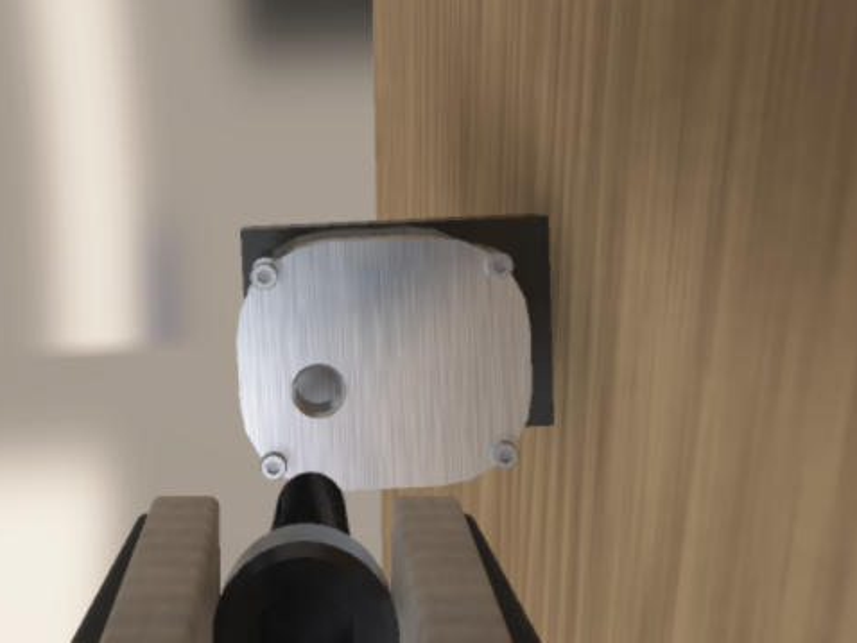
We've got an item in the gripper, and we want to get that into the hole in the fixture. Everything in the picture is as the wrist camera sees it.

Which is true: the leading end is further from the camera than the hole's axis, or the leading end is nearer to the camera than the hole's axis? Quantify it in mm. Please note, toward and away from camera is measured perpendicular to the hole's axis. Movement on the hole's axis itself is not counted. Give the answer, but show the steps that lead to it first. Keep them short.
Leading end at (311, 505), hole at (318, 391)
Gap along the axis ≈ 52.2 mm
Pushed straight in, it lands at (304, 384)
Its miss has a component of 7.7 px nearer to the camera
Scale that way ≈ 5.44 px/mm
Offset = 7.7 / 5.44 = 1.4 mm
Answer: 1.4 mm nearer

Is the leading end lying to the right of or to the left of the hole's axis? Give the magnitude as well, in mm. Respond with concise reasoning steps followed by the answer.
Leading end at (311, 505), hole at (318, 391)
Gap along the axis ≈ 52.2 mm
Pushed straight in, it lands at (304, 384)
Its miss has a component of 13.6 px to the left
Scale that way ≈ 5.53 px/mm
Offset = 13.6 / 5.53 = 2.5 mm
Answer: 2.5 mm left

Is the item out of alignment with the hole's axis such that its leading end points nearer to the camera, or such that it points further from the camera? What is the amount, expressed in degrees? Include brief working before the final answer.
If it were straight, the item would be seen about 23° from end-on
It's seen about 12° from end-on
Its tail end leans 23 - 12 = 11° nearer to the camera, so its leading end points further from the camera
Answer: 11° further

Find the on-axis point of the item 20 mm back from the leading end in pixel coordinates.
(308, 553)

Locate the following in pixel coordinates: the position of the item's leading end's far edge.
(313, 539)

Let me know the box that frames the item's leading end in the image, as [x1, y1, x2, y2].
[278, 471, 343, 539]

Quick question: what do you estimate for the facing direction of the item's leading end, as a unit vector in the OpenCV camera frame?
[0.02, 0.13, 0.99]

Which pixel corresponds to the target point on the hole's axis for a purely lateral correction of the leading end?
(333, 515)
